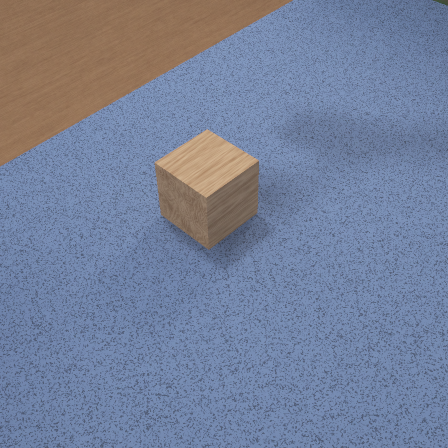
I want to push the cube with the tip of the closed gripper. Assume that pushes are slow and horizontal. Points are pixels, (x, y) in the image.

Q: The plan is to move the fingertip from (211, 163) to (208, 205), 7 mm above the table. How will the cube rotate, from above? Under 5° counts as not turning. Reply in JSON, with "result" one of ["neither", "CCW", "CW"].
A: {"result": "neither"}
